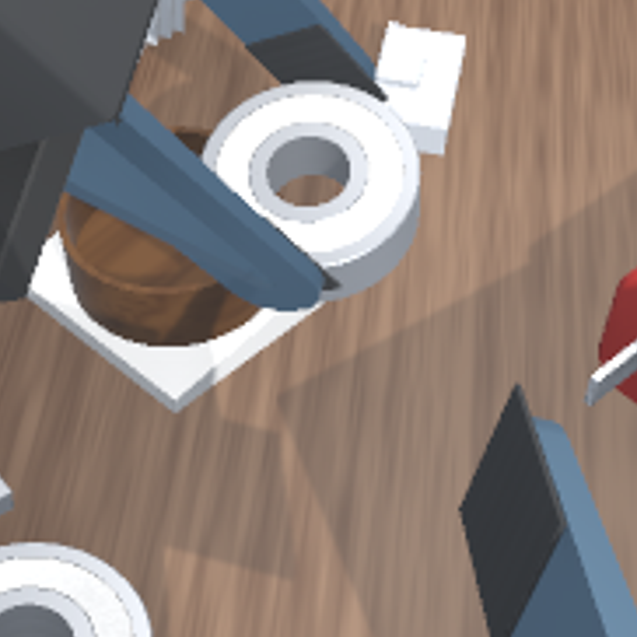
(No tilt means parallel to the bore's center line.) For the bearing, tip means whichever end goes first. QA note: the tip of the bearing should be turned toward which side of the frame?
Left
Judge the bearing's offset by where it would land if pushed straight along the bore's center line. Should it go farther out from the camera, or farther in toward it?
Farther out from the camera, 7.4 mm.
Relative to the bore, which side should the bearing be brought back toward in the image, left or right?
Left
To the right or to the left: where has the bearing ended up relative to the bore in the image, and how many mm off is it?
To the right, 24.4 mm
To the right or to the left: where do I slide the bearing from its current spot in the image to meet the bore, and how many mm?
To the left, 24.4 mm
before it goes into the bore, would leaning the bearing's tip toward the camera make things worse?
no
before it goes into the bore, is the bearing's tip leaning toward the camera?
no
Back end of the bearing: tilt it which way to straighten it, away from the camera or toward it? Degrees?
Away from the camera, 10°
